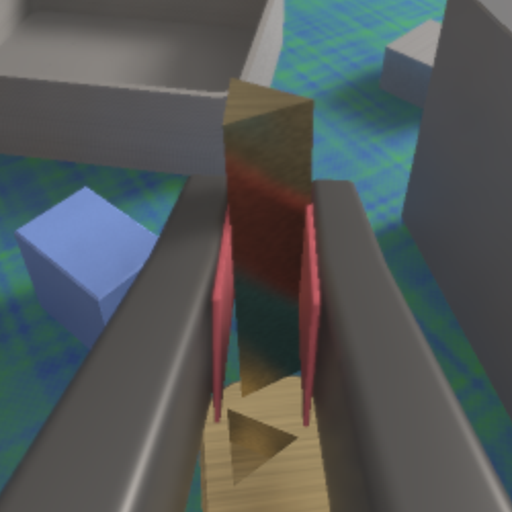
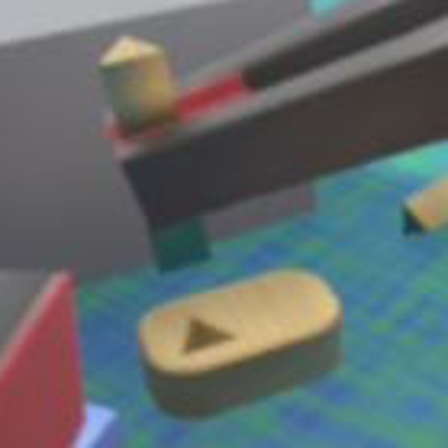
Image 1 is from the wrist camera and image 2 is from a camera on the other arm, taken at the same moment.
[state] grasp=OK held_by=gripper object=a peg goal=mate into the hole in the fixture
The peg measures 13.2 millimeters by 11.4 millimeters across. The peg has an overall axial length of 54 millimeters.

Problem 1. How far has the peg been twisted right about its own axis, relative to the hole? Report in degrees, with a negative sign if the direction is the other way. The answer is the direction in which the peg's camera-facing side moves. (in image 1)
-9

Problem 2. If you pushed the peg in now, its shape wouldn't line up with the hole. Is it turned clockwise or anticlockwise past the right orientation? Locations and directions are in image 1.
It's turned clockwise past it.

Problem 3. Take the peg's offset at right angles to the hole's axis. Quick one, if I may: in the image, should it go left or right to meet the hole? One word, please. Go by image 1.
left

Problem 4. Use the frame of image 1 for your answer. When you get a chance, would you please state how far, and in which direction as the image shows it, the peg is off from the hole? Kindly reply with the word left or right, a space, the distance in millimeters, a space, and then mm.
right 2.2 mm

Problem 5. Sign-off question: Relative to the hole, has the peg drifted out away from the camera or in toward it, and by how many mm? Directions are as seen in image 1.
Out away from the camera, 2.7 mm

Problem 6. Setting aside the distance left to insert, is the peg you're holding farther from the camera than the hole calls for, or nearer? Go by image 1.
Farther

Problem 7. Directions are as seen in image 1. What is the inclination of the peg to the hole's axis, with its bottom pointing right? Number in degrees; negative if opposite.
+2

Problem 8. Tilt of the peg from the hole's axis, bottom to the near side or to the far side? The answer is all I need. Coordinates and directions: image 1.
Near side

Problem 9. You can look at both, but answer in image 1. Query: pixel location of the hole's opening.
[253, 442]

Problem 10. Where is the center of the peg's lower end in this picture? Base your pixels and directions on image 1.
[264, 367]

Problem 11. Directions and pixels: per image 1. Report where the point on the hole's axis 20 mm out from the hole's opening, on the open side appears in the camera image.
[252, 390]

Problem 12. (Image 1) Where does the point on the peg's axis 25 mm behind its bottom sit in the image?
[261, 264]

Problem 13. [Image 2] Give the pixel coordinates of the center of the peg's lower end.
[182, 258]

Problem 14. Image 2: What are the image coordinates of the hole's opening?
[204, 336]

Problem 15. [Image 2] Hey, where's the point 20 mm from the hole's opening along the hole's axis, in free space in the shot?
[197, 272]

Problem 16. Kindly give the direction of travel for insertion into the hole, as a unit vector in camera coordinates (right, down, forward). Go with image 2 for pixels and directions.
[0.00, 0.81, 0.59]

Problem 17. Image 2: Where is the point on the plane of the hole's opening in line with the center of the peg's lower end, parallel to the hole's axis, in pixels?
[192, 334]

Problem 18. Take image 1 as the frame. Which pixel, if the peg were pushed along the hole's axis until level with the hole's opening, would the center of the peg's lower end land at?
[264, 430]

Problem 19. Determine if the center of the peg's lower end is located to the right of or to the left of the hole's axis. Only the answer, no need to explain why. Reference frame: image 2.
Left

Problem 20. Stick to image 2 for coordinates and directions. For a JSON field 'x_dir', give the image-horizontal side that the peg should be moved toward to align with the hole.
right

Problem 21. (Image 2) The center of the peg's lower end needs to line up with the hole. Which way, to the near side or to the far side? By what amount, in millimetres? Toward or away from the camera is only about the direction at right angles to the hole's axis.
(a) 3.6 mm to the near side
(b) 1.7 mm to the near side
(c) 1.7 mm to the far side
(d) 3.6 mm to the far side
b
